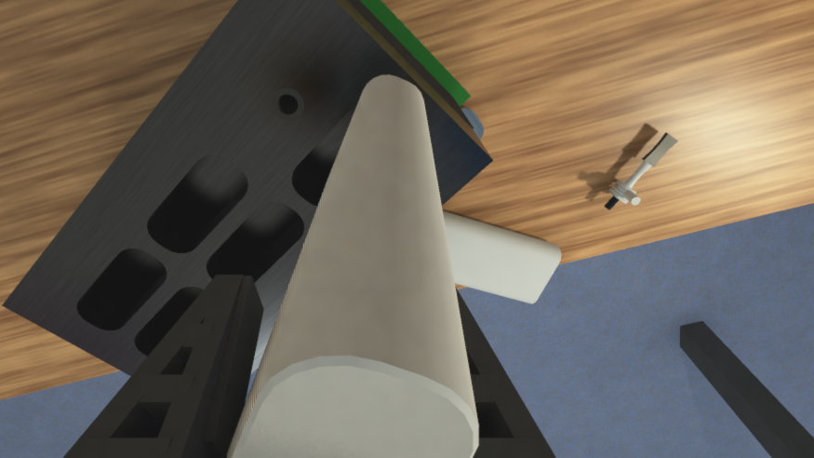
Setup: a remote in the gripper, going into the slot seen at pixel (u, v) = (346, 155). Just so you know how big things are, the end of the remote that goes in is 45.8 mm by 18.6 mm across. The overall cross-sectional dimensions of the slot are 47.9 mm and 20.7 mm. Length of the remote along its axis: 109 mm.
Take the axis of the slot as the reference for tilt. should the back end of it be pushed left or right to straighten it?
right

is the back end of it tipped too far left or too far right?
left

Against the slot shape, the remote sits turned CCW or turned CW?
CCW

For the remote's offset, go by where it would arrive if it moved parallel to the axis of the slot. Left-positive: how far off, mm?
-8.6 mm

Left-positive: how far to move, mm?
8.6 mm

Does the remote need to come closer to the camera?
No.

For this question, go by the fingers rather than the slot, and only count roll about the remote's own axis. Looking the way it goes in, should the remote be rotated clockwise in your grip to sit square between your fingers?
No
